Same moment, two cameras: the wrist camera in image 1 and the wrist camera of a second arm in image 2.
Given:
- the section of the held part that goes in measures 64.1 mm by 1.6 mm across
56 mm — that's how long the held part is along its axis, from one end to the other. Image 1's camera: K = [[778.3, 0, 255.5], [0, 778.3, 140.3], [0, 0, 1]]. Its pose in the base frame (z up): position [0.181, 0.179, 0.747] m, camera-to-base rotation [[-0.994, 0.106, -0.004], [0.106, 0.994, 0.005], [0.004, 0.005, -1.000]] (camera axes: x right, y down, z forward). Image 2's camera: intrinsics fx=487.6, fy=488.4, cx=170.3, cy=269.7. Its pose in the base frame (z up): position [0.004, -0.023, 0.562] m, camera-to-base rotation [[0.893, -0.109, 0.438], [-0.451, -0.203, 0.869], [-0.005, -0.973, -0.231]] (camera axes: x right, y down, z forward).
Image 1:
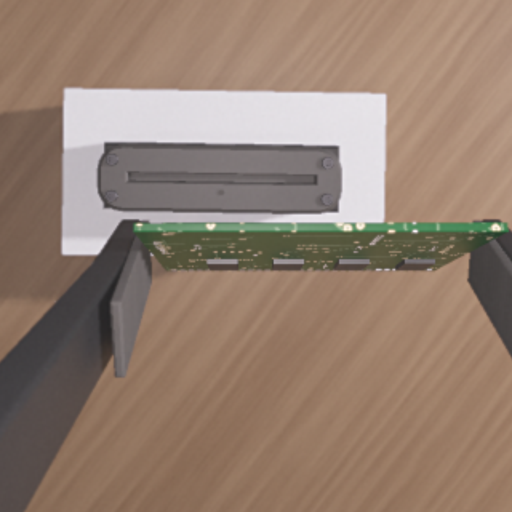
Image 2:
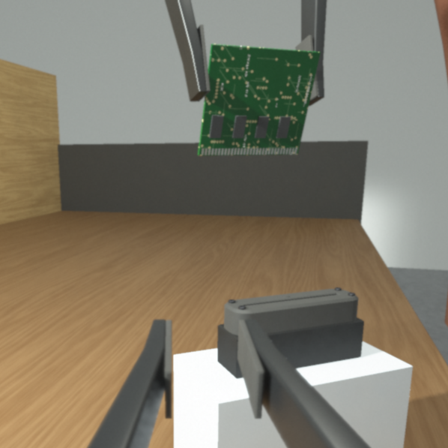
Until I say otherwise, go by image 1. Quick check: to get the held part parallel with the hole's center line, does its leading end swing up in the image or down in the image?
Up
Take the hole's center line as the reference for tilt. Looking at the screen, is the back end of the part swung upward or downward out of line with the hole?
upward
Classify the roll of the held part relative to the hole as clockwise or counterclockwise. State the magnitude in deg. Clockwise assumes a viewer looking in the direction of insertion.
1.0° counterclockwise
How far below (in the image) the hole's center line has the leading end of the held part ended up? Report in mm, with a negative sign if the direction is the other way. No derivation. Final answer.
16.9
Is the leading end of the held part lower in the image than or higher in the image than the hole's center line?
Lower
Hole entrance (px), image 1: (221, 178)
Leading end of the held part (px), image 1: (300, 267)
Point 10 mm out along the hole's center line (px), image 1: (220, 180)
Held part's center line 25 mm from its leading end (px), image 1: (308, 253)
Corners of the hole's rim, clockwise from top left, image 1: (127, 172), (316, 176), (315, 184), (127, 181)
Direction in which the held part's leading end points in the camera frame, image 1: [-0.01, 0.28, 0.96]
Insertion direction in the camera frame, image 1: [0.00, 0.00, 1.00]
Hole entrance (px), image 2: (292, 299)
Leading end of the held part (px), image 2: (249, 154)
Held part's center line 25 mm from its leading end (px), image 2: (257, 109)
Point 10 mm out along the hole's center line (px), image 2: (293, 282)
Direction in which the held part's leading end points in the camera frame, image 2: [-0.09, 0.87, 0.48]
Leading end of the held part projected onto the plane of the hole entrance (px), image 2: (245, 295)
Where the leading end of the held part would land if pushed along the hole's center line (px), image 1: (285, 227)
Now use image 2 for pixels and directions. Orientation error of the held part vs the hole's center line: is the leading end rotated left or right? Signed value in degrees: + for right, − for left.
-8.6
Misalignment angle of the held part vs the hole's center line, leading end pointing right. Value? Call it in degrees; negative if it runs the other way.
-8.6
